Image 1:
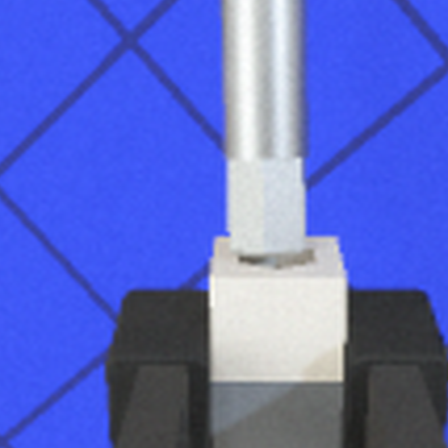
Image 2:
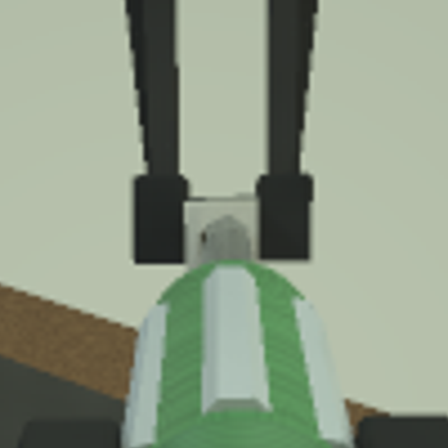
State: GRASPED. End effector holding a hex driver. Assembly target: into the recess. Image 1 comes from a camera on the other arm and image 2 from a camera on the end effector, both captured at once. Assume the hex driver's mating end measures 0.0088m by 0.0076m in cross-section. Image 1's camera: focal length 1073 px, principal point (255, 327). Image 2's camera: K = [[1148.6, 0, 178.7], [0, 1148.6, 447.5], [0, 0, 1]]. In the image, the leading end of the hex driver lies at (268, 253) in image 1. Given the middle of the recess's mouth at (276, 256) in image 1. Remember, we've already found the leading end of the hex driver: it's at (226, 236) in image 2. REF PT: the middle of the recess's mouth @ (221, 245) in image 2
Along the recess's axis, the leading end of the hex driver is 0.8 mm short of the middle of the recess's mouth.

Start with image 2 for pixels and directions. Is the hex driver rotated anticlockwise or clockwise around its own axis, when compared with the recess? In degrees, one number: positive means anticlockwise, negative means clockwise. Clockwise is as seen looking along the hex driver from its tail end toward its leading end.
-6
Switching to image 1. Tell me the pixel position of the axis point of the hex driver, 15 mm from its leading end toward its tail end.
(265, 108)
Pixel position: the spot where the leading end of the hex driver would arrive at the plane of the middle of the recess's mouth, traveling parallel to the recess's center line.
(268, 260)
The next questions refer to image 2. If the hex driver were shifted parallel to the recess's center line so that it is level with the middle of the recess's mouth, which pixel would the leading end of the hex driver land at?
(226, 236)
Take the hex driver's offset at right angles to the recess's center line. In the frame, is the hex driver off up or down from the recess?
up
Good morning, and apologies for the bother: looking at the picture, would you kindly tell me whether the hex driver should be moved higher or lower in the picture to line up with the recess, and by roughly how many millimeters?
Lower, by 1.7 mm
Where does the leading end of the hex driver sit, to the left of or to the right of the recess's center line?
Right
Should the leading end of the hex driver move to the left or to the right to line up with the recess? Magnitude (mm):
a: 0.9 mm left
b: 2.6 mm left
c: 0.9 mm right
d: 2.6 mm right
a
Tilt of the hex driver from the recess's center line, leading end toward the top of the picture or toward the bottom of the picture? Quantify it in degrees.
Up, 10°
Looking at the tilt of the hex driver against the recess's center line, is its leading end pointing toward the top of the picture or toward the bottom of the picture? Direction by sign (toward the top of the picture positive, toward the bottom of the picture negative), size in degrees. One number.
10
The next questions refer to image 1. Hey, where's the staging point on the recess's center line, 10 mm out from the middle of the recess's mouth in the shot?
(277, 164)
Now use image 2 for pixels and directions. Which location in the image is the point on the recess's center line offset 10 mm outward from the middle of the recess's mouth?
(221, 251)
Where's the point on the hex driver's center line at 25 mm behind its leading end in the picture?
(228, 278)
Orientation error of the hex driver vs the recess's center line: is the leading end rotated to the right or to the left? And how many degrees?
Left, 1°
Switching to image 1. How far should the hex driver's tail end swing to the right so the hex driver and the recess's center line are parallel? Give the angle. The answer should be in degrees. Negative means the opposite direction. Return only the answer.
1
